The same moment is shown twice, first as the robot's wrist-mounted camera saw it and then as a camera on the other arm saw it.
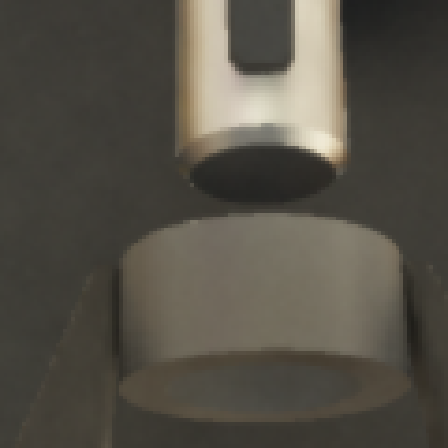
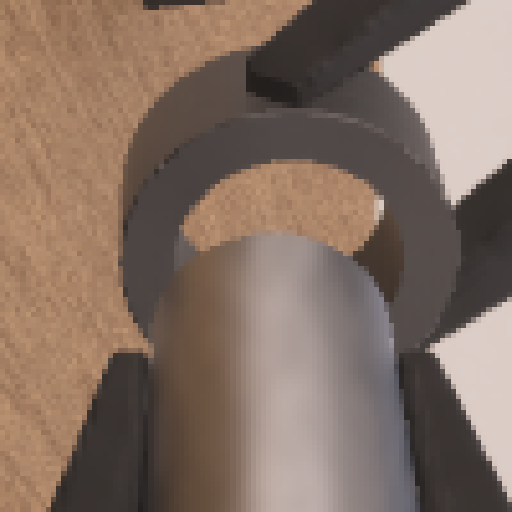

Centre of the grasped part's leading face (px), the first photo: [260, 263]
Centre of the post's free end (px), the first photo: [263, 175]
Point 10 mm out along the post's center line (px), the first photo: [265, 240]
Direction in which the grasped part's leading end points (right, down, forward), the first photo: [-0.01, -0.89, 0.45]
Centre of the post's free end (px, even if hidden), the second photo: [270, 326]
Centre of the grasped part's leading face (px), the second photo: [289, 263]
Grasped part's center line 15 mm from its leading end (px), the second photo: [281, 198]
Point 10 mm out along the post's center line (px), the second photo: [267, 276]
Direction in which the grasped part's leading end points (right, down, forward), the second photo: [0.03, 0.42, -0.91]
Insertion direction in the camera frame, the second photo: [0.00, 0.42, -0.91]
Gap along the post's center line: 14.3 mm
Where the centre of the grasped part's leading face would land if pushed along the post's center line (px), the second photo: [294, 333]
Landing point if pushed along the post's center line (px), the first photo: [257, 168]

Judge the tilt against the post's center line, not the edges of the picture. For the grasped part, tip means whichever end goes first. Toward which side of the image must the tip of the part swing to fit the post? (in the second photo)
Left

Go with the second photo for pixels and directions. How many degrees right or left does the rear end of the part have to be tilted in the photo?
2° right.

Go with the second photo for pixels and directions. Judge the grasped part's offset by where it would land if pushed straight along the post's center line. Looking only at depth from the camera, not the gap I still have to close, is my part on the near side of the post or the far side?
It's on the far side.

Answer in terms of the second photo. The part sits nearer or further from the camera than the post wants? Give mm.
Further, 1.0 mm.
